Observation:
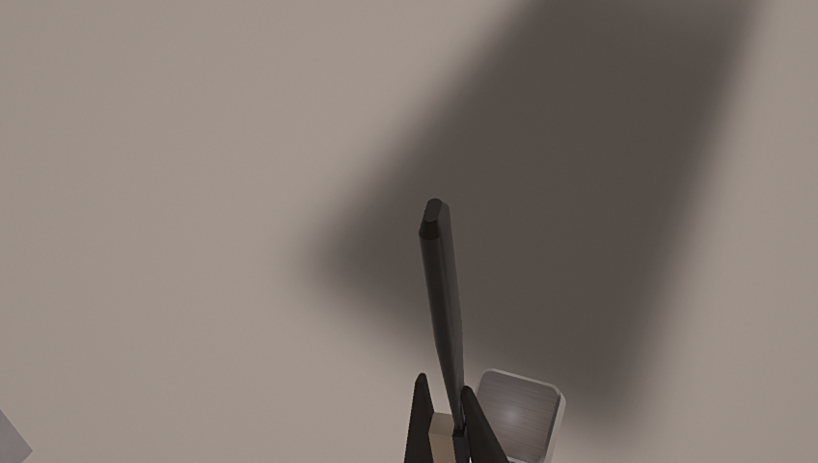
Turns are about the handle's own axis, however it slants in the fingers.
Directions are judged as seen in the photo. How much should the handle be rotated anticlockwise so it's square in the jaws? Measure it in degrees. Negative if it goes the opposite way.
-9.9
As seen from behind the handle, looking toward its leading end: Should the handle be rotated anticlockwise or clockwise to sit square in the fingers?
anticlockwise
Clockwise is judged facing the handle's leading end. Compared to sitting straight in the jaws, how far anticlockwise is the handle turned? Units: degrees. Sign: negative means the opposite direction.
9.9
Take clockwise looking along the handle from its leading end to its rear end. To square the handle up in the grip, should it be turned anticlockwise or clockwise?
clockwise
